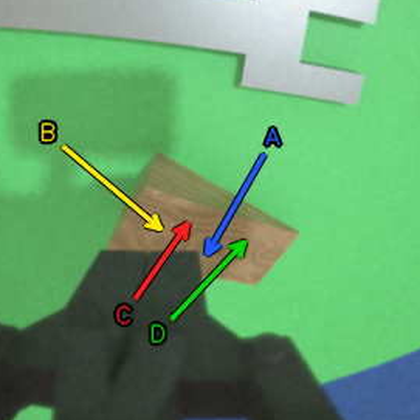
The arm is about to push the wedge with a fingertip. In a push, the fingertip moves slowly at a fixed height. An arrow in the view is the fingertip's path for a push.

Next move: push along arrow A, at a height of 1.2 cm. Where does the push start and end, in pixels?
From (263, 155) to (207, 253)

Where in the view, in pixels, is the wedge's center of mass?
(188, 224)

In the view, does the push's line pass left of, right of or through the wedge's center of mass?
Right of it

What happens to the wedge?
It slides, and turns clockwise by about 40° (seen from above).
